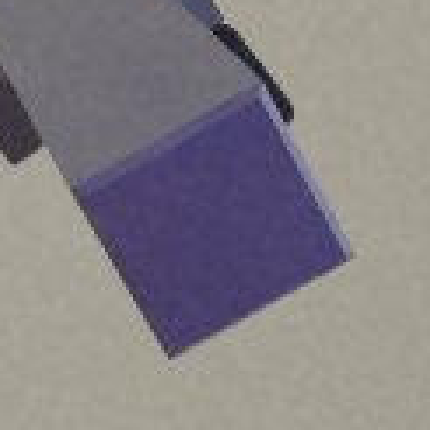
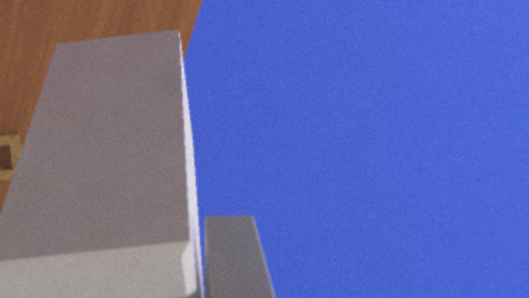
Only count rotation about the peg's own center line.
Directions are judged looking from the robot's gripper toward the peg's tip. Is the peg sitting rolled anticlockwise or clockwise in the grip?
anticlockwise

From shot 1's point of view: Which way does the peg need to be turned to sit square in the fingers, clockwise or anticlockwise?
anticlockwise

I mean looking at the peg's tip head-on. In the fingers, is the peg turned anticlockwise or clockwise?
clockwise

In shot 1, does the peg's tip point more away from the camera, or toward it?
toward

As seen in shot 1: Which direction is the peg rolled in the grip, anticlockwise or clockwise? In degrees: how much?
clockwise, 6°
